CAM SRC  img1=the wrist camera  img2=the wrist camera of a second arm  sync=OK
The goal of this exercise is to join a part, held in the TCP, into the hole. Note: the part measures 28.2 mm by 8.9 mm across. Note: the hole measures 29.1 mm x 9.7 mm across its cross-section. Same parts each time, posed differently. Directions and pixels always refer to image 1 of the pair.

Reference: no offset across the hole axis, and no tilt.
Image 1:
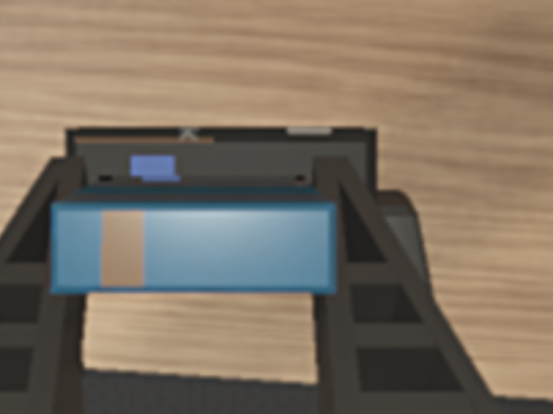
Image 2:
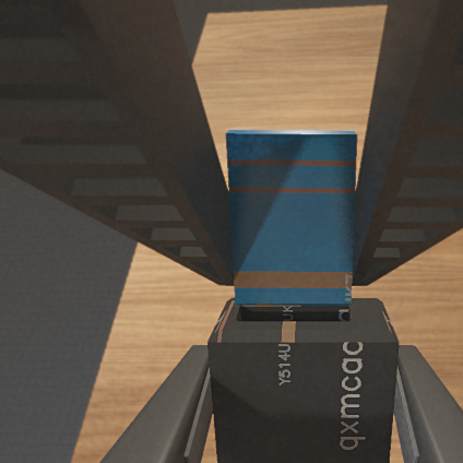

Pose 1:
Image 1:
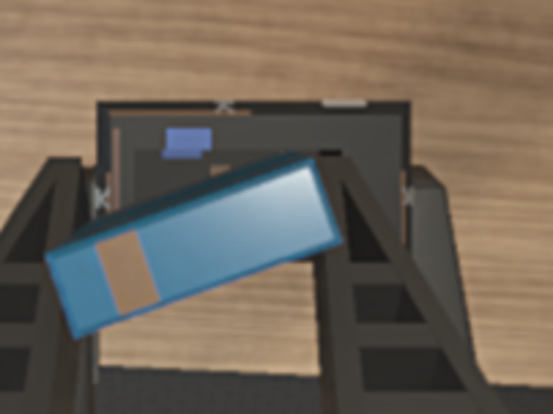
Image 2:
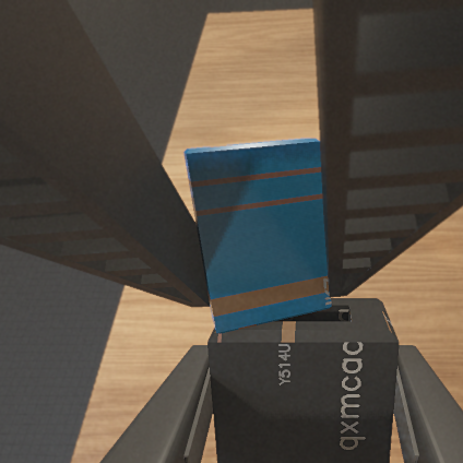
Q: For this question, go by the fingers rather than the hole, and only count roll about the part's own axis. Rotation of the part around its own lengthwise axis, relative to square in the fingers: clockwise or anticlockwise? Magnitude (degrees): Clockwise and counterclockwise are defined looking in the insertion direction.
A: 20° anticlockwise
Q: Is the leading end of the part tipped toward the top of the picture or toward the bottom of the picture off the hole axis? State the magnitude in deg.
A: 0°
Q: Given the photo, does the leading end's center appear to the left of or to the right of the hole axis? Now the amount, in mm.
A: 5.2 mm left
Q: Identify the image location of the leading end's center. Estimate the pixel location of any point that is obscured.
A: (201, 213)

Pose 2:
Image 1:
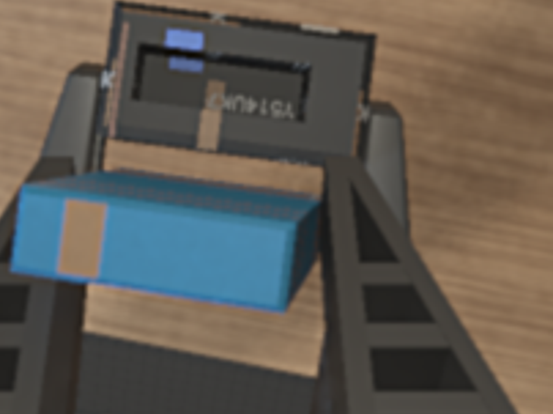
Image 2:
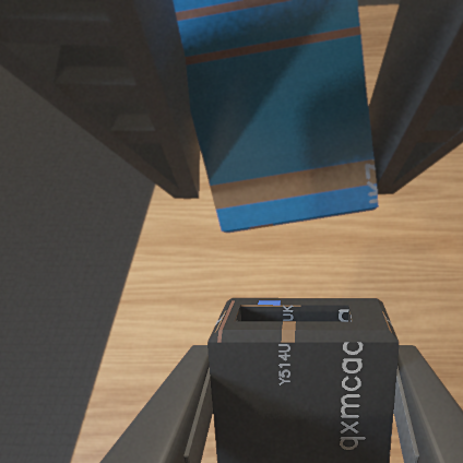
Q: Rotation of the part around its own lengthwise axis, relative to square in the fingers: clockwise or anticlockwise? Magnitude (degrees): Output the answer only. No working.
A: 7° clockwise
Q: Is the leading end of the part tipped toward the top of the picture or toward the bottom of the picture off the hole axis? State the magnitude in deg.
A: 3° up
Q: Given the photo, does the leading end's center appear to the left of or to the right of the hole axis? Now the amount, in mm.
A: 0.5 mm left
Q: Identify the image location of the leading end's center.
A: (218, 213)
